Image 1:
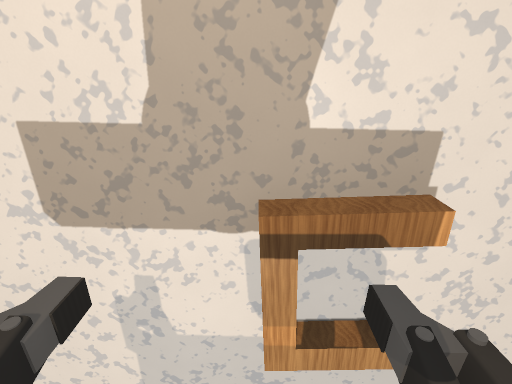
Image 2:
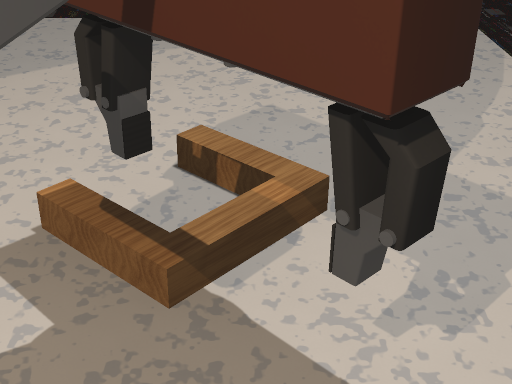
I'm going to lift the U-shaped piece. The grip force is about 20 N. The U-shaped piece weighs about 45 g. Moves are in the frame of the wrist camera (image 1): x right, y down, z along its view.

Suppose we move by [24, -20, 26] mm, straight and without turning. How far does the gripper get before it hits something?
About 32 mm

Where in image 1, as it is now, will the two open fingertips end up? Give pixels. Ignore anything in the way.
[174, 228] and [394, 234]

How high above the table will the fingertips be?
11 mm
